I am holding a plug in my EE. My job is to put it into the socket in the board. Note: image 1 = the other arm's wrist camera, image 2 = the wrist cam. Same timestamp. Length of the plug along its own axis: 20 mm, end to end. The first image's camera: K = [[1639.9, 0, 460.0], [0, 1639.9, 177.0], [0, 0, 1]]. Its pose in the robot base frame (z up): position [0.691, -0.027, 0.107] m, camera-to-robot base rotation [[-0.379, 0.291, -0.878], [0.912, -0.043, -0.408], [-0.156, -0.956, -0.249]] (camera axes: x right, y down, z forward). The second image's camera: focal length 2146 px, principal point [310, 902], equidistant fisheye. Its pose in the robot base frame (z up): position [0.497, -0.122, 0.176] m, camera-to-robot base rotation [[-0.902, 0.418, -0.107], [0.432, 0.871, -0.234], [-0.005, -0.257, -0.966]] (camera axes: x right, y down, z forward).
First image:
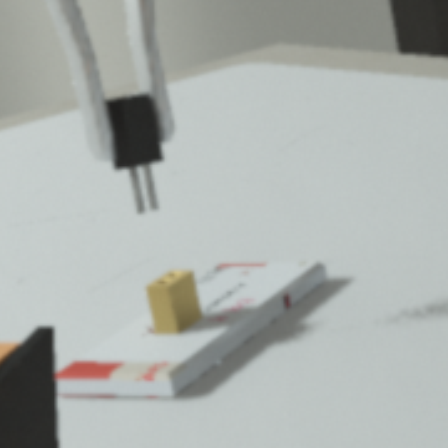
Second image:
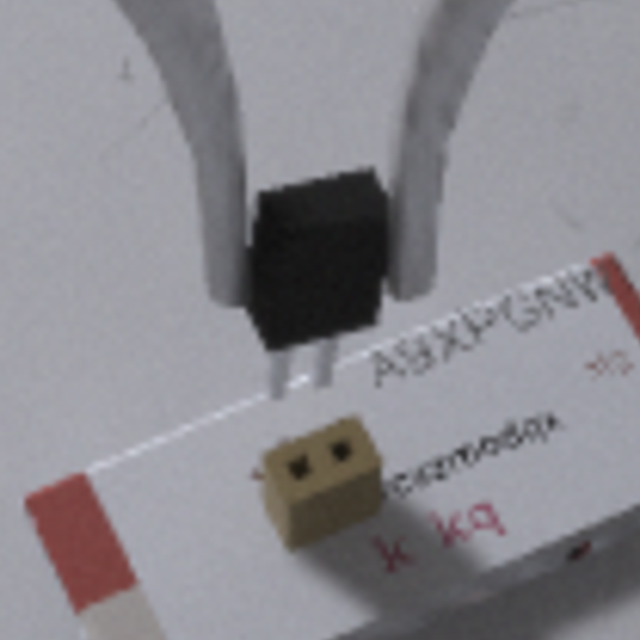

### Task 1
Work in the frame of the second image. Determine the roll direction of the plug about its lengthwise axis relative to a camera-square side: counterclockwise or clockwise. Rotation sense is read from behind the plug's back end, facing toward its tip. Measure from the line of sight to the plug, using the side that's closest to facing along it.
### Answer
Counterclockwise

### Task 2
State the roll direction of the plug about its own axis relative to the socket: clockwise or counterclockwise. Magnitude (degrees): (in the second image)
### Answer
Can't tell exactly from this view: somewhere between 7° clockwise and 20° counterclockwise. I'd look again from closer, or from another side.

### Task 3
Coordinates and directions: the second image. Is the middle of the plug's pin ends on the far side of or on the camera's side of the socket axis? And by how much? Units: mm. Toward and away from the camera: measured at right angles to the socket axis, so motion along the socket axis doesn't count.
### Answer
Camera's side, 0.7 mm

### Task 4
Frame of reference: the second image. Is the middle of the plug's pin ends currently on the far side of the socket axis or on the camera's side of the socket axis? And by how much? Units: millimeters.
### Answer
Camera's side, 0.7 mm

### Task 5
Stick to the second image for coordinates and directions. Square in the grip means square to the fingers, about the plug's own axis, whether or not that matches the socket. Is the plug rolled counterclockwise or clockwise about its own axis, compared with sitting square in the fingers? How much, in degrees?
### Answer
Can't tell exactly from this view: probably between 2° clockwise and 26° counterclockwise. I'd look again from closer, or from another side.

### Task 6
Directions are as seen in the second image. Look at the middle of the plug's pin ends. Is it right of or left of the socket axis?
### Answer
Left

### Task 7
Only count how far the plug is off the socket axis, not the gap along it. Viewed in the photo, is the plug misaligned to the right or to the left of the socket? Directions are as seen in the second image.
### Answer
Left

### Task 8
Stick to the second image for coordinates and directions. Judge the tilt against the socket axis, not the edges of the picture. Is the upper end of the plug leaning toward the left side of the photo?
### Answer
No

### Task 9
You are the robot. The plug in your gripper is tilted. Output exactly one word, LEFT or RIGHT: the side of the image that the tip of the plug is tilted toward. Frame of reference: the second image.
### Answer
LEFT

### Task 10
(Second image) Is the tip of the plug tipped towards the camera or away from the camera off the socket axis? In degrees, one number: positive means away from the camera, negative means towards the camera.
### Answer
-9

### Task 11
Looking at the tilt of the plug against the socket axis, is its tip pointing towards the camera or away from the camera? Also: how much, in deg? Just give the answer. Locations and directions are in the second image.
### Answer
Towards, 9°
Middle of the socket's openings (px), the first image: [169, 278]
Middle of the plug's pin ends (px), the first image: [148, 211]
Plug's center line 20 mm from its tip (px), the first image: [125, 96]
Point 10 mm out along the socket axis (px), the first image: [157, 223]
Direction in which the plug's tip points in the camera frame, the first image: [0.18, 0.98, 0.06]
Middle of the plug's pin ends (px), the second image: [298, 388]
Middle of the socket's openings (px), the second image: [321, 458]
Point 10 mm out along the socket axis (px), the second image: [321, 397]
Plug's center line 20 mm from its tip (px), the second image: [328, 200]
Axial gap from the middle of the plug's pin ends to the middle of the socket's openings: 12.7 mm
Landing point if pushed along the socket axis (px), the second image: [300, 467]
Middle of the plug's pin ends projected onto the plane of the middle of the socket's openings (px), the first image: [163, 281]
